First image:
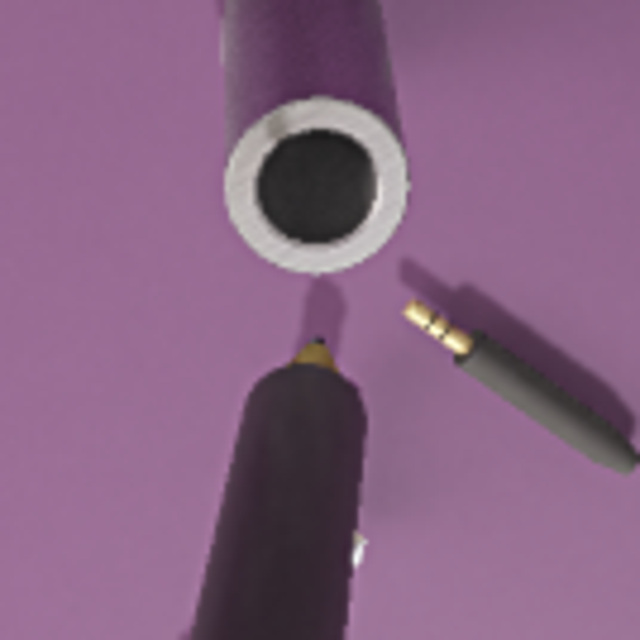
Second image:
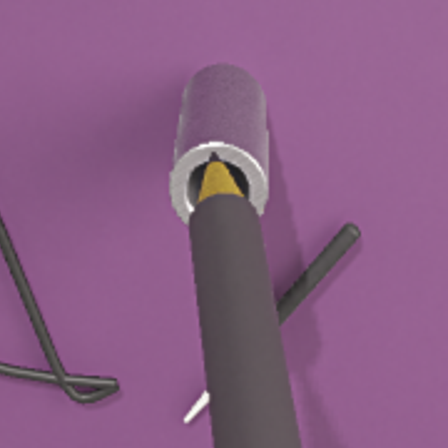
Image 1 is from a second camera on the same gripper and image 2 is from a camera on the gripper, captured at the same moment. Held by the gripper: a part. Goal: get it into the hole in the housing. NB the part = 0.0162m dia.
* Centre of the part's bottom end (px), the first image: [318, 341]
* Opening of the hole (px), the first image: [317, 190]
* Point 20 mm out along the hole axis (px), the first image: [324, 259]
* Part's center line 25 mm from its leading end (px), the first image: [306, 412]
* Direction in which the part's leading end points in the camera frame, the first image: [0.09, -0.58, 0.81]
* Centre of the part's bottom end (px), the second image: [213, 154]
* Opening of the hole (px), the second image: [218, 192]
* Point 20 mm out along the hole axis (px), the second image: [215, 228]
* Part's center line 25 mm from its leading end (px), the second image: [222, 216]
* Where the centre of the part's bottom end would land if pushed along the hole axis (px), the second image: [215, 132]
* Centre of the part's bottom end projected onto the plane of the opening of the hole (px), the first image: [314, 293]
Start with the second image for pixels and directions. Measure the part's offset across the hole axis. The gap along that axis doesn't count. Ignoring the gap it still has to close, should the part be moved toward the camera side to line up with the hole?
No
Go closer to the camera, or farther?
Farther.
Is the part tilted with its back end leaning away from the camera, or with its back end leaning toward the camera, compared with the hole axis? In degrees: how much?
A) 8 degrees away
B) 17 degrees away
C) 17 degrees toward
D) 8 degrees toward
A
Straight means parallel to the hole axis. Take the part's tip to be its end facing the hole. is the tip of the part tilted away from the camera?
no
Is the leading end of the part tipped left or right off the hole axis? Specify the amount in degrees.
7 degrees left
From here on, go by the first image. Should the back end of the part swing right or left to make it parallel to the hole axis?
Right
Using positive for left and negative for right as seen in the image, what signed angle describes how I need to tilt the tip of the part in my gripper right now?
5°
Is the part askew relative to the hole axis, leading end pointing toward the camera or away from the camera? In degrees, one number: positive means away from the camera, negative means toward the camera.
9
